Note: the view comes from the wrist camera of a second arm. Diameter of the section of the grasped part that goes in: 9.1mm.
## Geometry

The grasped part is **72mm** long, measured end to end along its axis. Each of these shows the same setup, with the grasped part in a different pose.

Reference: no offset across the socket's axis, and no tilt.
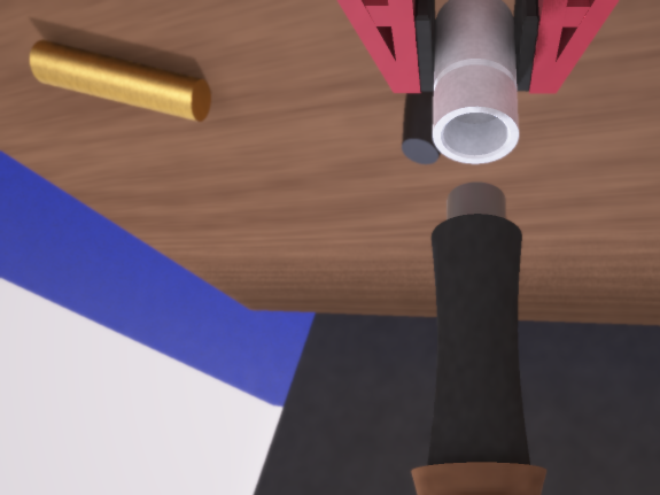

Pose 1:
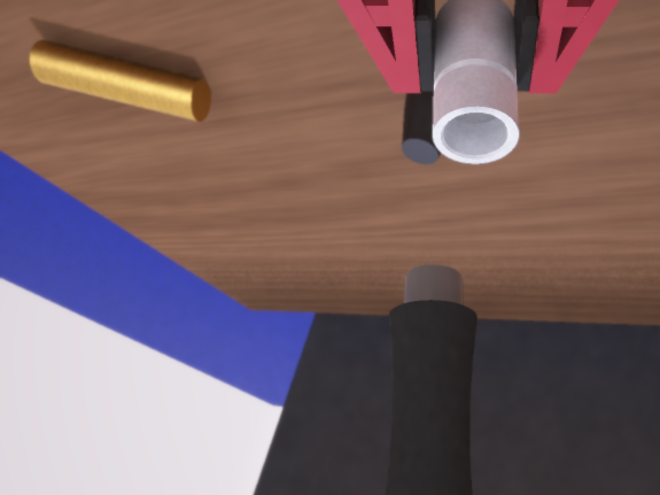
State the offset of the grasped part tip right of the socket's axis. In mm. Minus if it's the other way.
-6.5
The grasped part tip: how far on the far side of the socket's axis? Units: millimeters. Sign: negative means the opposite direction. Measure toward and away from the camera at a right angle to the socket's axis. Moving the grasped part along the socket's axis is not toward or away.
6.5
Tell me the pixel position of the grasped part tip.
(434, 276)

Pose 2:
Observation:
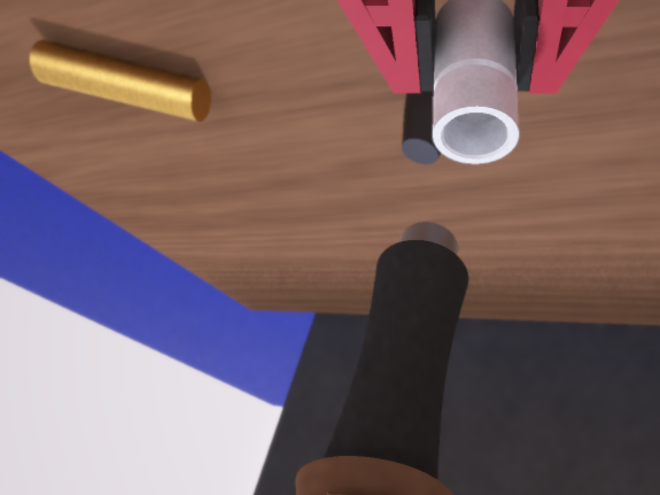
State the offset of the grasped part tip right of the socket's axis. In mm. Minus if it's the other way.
-7.2
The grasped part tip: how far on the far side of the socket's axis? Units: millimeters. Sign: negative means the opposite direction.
2.6
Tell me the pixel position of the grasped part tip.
(429, 244)

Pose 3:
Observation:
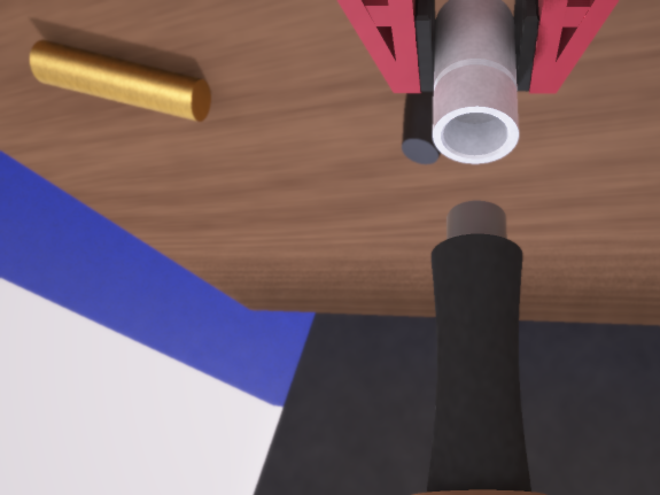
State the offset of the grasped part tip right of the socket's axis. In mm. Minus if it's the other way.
0.0
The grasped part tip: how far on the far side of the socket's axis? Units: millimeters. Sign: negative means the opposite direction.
0.0
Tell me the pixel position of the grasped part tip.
(476, 216)

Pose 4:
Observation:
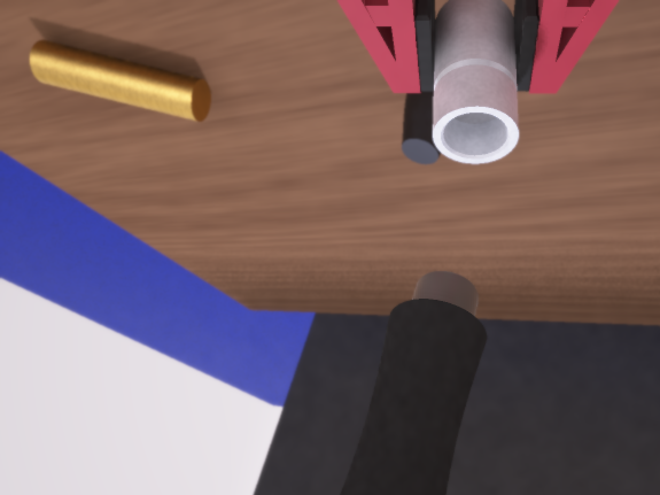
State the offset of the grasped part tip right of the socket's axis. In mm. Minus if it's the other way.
-4.2
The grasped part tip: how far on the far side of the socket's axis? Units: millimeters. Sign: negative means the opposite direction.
-1.4
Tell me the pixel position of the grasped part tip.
(448, 291)

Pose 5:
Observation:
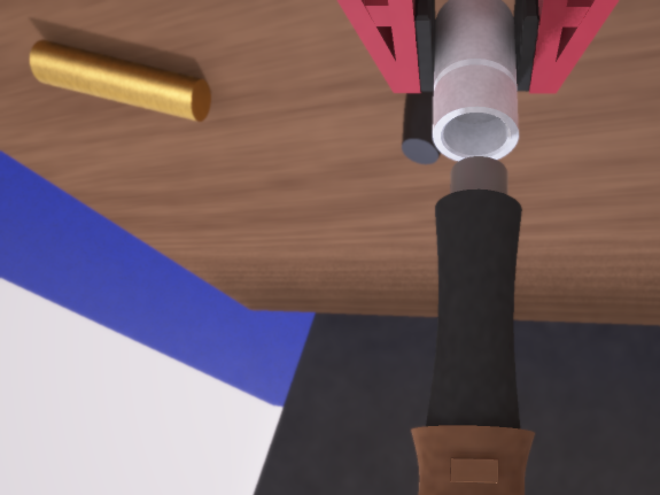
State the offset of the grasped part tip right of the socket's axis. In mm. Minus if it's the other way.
0.5
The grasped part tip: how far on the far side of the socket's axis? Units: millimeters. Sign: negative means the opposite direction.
1.5
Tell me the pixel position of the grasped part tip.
(479, 171)
